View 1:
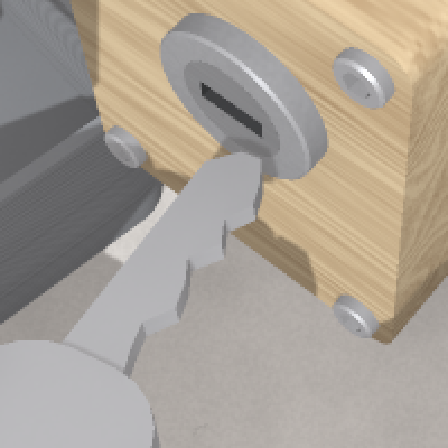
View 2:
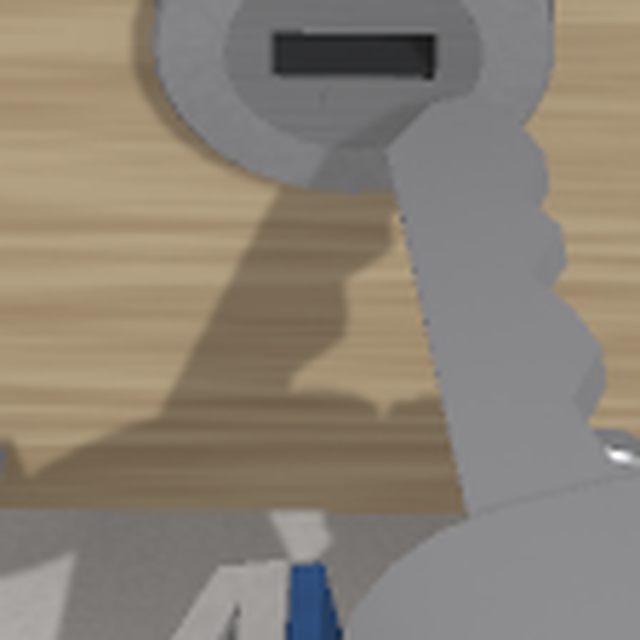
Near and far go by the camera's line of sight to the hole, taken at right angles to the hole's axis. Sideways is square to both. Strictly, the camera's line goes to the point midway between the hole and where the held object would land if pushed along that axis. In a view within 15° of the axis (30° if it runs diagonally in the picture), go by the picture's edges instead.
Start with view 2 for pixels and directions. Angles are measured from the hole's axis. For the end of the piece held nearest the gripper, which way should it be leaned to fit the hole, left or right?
left
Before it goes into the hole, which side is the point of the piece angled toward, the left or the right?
It's angled toward the left.
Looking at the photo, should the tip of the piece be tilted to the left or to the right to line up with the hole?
To the right.
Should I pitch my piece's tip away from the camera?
No.
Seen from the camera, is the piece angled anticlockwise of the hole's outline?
Yes
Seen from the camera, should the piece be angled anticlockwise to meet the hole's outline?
No
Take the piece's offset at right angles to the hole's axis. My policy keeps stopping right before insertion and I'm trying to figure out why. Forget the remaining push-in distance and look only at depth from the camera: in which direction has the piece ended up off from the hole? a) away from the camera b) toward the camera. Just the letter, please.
a
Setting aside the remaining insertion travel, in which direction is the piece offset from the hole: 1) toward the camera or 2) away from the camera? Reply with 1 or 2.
2
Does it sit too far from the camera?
Yes.
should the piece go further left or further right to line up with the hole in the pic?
further left
